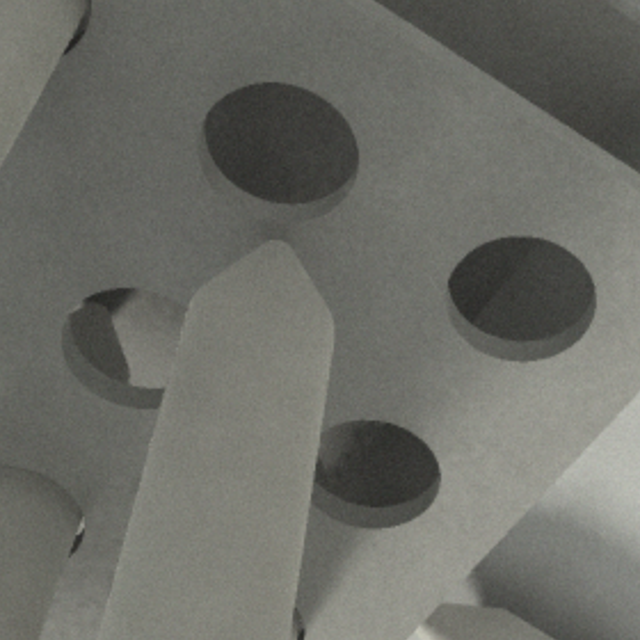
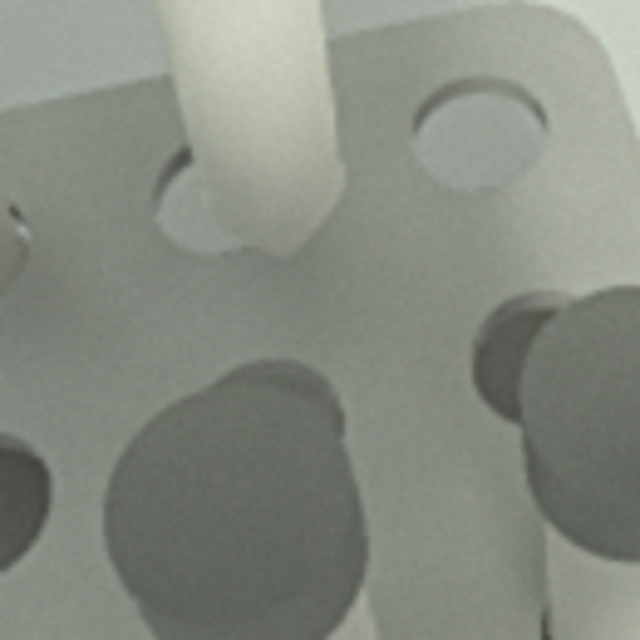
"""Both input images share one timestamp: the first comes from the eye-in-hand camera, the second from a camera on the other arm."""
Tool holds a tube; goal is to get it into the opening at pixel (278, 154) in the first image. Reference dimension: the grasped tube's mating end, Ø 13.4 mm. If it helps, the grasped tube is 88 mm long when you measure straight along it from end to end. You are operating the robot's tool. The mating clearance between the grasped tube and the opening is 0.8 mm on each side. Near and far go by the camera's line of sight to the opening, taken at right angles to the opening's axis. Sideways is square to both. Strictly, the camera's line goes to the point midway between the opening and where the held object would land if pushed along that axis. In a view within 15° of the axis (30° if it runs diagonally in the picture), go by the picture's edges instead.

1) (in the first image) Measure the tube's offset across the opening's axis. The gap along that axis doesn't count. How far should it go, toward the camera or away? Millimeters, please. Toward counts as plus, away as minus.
+9.9 mm

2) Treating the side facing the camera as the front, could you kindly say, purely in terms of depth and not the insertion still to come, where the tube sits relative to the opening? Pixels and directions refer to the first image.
Behind it

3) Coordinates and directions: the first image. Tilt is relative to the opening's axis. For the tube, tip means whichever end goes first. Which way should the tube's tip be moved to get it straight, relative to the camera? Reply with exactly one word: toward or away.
away

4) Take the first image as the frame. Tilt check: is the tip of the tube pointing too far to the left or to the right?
left

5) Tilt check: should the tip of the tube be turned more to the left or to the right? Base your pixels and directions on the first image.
right
